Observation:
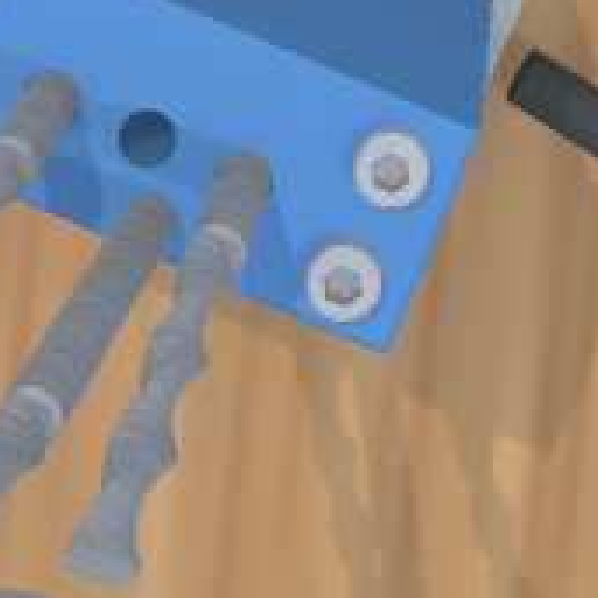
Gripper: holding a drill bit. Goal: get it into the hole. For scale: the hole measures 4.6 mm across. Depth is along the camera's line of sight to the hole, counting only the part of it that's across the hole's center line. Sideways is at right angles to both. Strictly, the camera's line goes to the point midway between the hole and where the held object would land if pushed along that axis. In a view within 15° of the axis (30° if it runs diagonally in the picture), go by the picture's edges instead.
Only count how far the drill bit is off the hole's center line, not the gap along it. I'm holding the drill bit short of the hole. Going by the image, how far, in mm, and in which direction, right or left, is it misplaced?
3 mm, right

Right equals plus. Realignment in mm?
-3 mm

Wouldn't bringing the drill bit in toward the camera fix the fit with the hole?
Yes

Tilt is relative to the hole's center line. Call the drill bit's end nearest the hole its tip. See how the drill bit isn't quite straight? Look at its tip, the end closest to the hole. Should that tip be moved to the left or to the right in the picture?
Left

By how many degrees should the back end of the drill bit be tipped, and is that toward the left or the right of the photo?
4°, toward the right.

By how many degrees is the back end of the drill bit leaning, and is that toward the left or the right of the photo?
4°, toward the left.
